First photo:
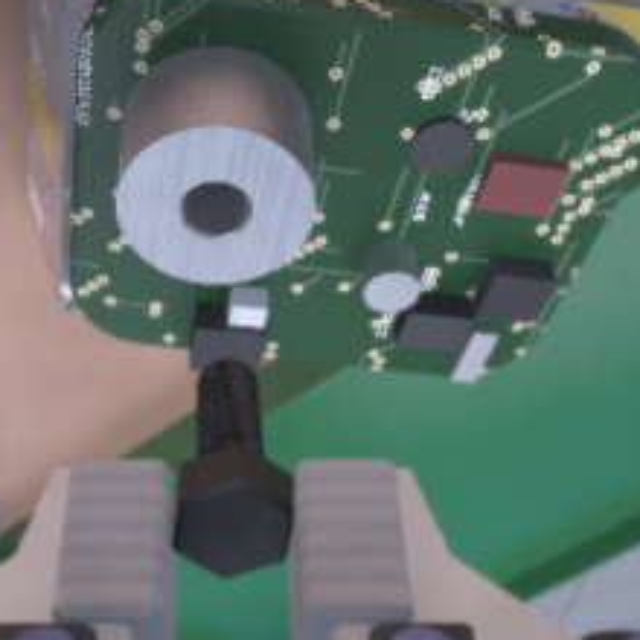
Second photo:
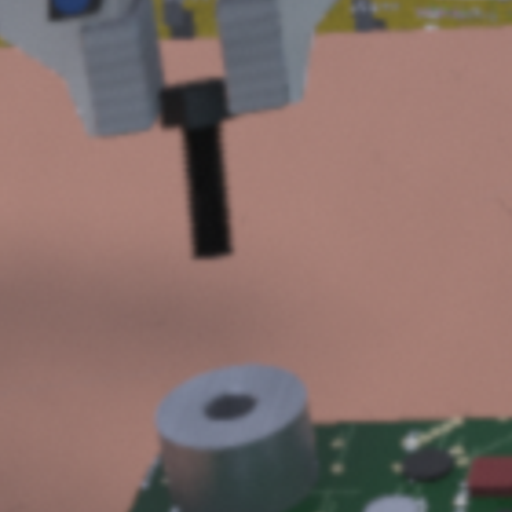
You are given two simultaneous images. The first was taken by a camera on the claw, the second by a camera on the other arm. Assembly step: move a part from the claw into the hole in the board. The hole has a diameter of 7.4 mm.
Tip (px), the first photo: (227, 383)
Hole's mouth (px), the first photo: (215, 211)
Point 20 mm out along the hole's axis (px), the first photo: (214, 352)
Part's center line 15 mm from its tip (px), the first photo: (231, 476)
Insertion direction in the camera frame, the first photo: [0.00, -0.85, 0.53]
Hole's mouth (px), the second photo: (230, 405)
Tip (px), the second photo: (212, 256)
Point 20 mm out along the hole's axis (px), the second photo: (207, 281)
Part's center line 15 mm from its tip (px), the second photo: (202, 142)
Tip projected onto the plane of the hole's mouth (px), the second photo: (239, 405)
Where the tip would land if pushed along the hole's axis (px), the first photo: (228, 213)
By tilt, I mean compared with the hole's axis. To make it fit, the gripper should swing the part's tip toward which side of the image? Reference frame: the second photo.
Right
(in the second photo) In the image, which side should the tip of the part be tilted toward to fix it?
Right
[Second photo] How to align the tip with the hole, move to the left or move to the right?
Left
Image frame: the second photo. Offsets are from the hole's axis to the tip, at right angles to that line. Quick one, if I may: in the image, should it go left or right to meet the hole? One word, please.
left
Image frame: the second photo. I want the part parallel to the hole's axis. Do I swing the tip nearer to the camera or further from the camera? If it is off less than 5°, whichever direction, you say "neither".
Further
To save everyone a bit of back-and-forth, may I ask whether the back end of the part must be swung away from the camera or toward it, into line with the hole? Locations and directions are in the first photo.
Away
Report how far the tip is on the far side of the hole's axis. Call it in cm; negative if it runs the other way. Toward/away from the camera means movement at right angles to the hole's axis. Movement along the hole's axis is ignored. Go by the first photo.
0.02
